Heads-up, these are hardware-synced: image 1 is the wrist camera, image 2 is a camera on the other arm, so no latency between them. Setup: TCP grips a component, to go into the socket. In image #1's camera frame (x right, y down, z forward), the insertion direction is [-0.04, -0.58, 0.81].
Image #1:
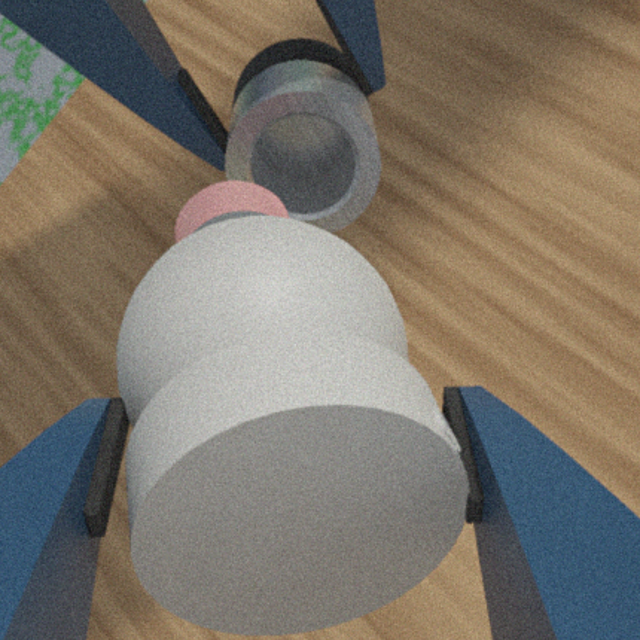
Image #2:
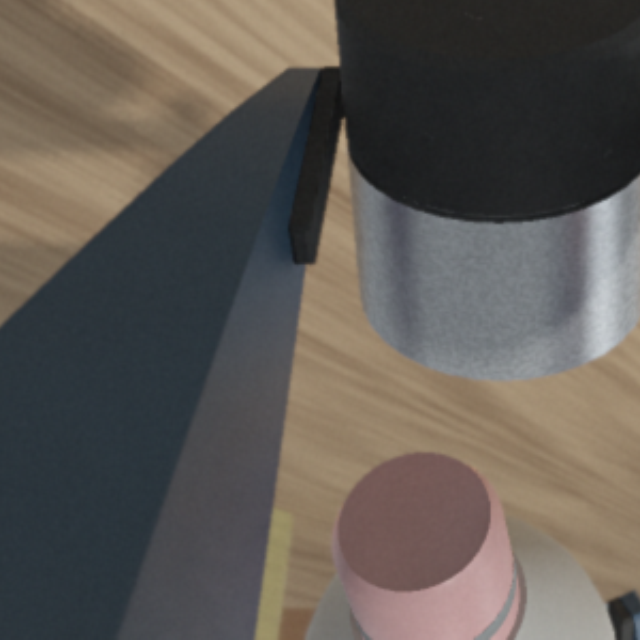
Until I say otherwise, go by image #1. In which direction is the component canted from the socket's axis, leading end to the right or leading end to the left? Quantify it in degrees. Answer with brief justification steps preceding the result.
Leading end at x=231, y=226
50 mm back along its center line: x=278, y=419
If it were straight, that would be at x=213, y=396
The difference has a component of 65.5 px to the right
At about 7.51 px/mm, that's 65.5 / 7.51 = 8.7 mm
Its rear end leans asin(8.7 / 50) = 10° that way, so its leading end points to the left
Answer: Left, 10°
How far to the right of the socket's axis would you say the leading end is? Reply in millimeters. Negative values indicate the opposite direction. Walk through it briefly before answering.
Leading end at x=231, y=226, socket at x=303, y=168
Gap along the axis ≈ 29.0 mm
Pushed straight in, it lands at x=238, y=160
Its miss has a component of 64.9 px to the left
Scale that way ≈ 5.02 px/mm
Offset = 64.9 / 5.02 = 12.9 mm
Answer: -12.9
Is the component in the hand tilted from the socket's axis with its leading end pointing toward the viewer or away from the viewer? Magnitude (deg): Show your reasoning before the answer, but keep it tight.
If it were straight, the component would be seen about 27° from end-on
It's seen about 32° from end-on
Its rear end leans 32 - 27 = 5° away from the viewer, so its leading end points toward the viewer
Answer: Toward, 5°
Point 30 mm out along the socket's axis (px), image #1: x=305, y=236
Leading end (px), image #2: x=414, y=519
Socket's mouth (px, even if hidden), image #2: x=504, y=277
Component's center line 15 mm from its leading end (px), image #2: x=434, y=586
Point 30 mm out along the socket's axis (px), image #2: x=507, y=473
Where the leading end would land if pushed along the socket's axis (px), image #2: x=401, y=325
